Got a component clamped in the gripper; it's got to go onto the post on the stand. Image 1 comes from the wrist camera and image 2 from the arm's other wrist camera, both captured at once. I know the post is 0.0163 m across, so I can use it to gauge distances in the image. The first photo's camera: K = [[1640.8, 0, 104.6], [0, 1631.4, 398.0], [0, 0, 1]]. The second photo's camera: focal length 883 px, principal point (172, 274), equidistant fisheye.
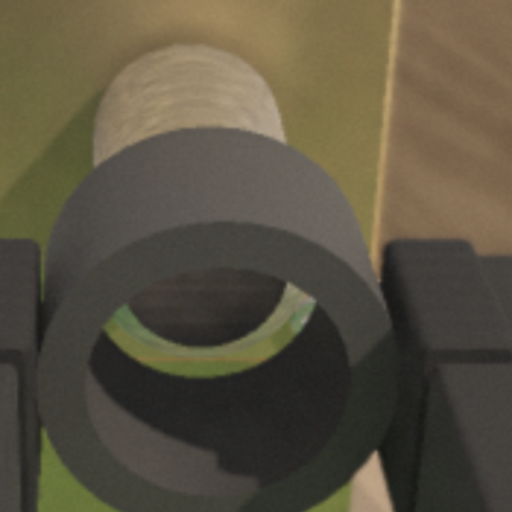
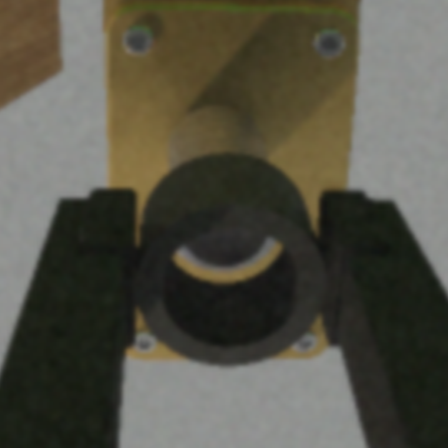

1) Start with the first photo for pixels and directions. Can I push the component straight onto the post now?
Yes. It's lined up and straight, so slide it straight on.
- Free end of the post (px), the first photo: (204, 274)
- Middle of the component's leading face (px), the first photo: (204, 275)
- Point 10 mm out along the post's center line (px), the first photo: (211, 340)
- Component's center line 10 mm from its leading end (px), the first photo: (212, 341)
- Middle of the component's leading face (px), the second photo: (225, 229)
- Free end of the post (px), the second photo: (225, 228)
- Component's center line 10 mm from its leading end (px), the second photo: (228, 265)
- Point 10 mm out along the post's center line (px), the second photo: (229, 264)
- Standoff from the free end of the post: 0 mm
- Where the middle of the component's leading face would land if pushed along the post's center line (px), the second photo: (224, 228)
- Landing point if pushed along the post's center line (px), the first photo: (204, 274)
